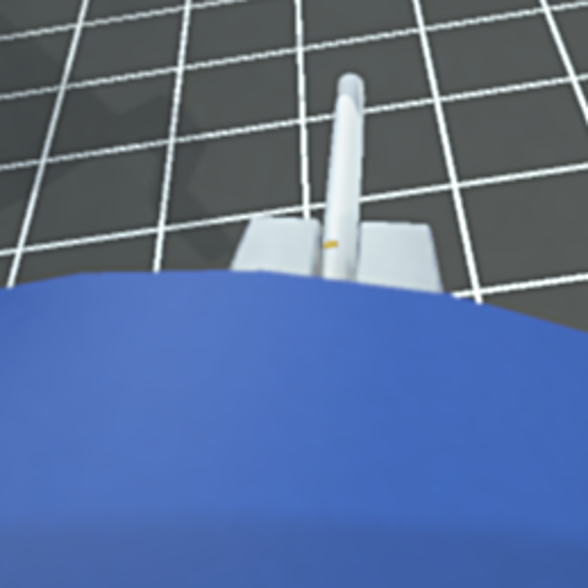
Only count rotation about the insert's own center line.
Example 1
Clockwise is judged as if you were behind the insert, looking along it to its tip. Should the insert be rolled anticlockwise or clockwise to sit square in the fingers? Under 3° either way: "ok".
clockwise
